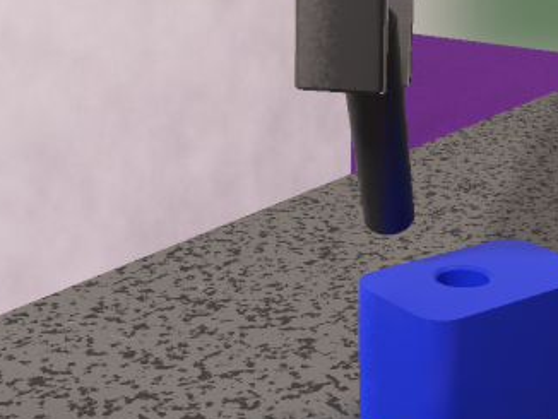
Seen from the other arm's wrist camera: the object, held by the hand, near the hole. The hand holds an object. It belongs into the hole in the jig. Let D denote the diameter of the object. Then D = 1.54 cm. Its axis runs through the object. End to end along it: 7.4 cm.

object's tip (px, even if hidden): (389, 218)
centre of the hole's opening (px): (462, 275)
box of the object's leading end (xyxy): [367, 202, 411, 234]
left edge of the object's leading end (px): (367, 219)
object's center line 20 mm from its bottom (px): (383, 171)
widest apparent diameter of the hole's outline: 54 px
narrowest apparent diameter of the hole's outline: 20 px
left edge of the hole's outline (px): (435, 275)
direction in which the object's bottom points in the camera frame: [0.00, 0.65, 0.76]

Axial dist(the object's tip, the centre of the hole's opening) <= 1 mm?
no
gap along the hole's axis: 15.7 mm
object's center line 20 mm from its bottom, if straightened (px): (389, 153)
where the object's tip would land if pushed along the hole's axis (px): (389, 267)

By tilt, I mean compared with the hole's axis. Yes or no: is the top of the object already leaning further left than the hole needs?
yes

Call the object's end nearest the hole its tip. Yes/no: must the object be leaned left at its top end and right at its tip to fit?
no

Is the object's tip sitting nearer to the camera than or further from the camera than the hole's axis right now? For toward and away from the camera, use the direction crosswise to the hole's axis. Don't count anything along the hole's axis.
further

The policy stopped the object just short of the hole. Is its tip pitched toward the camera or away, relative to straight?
Its tip is pitched away from the camera.
